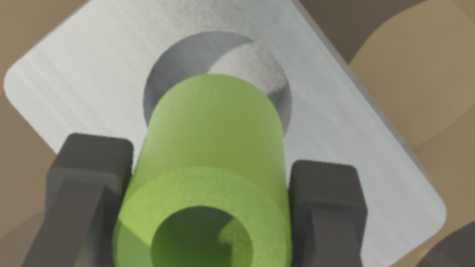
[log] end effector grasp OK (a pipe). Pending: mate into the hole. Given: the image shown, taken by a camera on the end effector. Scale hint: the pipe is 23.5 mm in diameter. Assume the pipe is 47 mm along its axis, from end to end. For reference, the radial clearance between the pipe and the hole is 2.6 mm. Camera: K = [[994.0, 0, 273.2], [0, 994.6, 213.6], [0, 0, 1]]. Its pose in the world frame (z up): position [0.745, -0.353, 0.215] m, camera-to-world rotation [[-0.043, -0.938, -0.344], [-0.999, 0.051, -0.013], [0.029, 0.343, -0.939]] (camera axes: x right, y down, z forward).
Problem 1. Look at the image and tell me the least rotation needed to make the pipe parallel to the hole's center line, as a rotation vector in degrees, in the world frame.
[1, 3, 0]
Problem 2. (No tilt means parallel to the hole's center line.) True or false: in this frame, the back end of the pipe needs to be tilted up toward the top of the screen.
True
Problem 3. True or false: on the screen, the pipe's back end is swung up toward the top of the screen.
False
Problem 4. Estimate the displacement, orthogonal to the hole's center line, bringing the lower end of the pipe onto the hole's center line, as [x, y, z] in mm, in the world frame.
[1.4, 0.0, 0.0]
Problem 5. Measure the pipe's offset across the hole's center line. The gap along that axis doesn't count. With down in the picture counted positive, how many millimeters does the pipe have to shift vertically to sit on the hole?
-1.4 mm
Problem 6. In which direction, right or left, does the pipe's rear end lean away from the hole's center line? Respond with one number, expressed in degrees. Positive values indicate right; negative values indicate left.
-1
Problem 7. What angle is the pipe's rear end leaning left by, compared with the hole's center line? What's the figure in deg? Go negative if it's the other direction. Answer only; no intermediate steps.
1
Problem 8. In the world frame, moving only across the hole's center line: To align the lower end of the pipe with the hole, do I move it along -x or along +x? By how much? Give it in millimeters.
+x, 1.4 mm
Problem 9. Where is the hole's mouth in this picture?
(217, 105)
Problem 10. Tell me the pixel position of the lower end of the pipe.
(215, 139)
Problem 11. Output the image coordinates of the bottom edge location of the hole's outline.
(219, 176)
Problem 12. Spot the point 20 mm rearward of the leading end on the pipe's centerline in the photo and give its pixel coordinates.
(210, 180)
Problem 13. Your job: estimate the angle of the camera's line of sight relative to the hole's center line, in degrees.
14°
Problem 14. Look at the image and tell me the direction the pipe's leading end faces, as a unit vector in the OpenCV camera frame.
[-0.02, -0.39, 0.92]
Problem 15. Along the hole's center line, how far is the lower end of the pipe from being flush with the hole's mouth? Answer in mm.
Can't tell exactly from nearly end-on: about 12 to 32 mm. A look from the side would help.
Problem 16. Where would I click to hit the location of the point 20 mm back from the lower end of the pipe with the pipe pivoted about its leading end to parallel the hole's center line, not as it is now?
(212, 174)
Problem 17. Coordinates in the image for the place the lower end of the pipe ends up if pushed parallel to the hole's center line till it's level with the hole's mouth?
(218, 112)
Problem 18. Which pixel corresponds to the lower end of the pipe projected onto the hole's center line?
(215, 131)
